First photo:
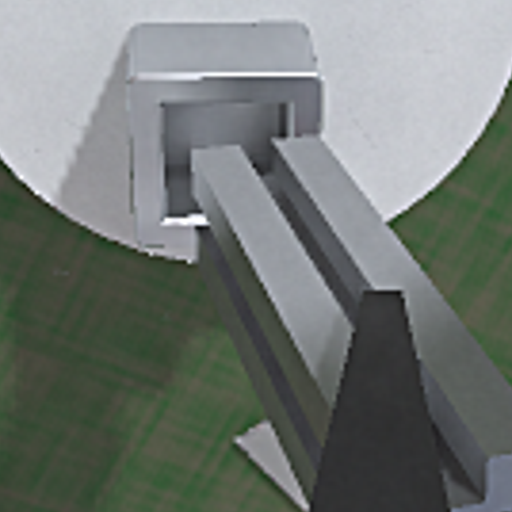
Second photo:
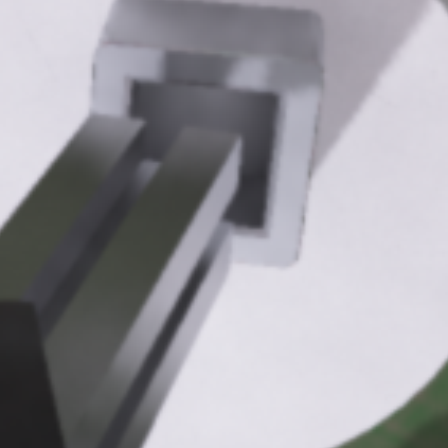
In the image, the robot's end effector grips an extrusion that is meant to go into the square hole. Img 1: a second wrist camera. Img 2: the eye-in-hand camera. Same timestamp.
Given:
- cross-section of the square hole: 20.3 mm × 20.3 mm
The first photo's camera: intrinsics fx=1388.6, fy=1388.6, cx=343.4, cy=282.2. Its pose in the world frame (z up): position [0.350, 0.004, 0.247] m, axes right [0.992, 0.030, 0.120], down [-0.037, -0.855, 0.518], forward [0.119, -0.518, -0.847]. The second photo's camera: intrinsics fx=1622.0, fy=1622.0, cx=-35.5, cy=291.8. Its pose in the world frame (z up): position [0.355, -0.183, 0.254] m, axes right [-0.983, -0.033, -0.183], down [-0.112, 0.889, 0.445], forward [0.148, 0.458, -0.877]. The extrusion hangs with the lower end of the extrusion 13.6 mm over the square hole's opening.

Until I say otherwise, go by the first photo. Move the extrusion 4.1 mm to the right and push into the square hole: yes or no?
No. That move goes the wrong way. Tilt the extrusion's tail end 11° to the left, pivoting on its tip. Move the extrusion 4.1 mm to the left. Then push it straight in.

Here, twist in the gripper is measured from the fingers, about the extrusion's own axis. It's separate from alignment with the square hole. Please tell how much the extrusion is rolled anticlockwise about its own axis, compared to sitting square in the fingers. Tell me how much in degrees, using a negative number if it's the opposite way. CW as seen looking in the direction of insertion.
0

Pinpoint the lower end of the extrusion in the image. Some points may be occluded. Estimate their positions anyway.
[257, 201]

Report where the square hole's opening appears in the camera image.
[226, 163]

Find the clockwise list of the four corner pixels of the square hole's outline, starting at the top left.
[161, 107], [289, 104], [288, 216], [166, 220]

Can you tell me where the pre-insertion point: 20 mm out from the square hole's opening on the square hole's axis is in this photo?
[232, 222]

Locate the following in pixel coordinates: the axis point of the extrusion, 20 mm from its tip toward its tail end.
[291, 259]

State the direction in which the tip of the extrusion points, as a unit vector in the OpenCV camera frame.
[-0.30, -0.46, 0.84]

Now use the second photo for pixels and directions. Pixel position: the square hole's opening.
[198, 158]

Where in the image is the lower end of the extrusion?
[160, 193]

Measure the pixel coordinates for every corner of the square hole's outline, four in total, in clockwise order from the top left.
[131, 81], [281, 96], [263, 232], [119, 217]

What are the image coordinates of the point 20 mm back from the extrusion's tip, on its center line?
[118, 260]

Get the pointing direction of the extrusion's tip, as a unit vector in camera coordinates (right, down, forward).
[0.36, -0.46, 0.81]

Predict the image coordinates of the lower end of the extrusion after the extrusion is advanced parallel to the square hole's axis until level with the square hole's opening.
[168, 155]

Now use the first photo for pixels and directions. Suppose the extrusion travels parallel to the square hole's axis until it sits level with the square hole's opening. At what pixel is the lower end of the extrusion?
[252, 163]

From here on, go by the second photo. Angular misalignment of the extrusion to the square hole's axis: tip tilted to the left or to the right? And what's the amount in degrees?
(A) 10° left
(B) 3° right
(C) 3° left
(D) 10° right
D

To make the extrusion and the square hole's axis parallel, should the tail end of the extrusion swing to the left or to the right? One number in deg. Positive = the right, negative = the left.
10
